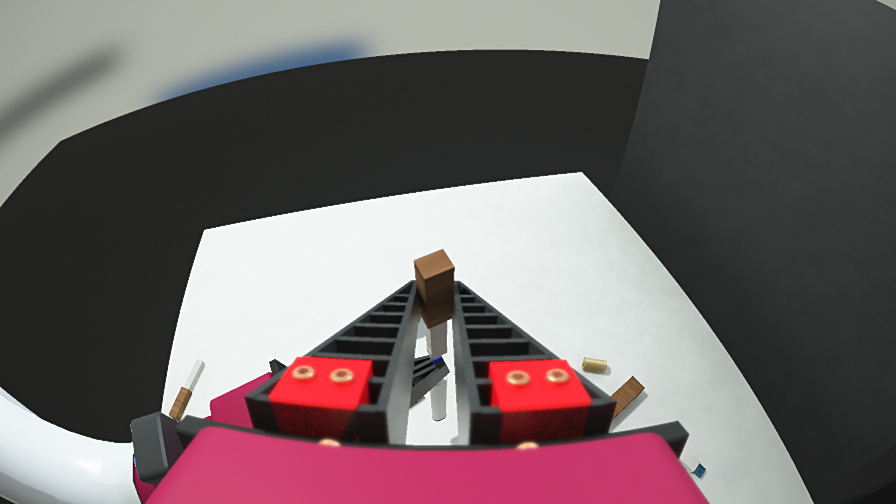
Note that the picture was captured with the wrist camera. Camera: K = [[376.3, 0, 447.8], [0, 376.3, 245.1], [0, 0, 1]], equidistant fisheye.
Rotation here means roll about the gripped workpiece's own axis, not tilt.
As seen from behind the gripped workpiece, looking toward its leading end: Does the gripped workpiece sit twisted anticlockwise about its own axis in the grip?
Yes

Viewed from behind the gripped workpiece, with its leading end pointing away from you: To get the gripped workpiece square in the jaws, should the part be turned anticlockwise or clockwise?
Clockwise
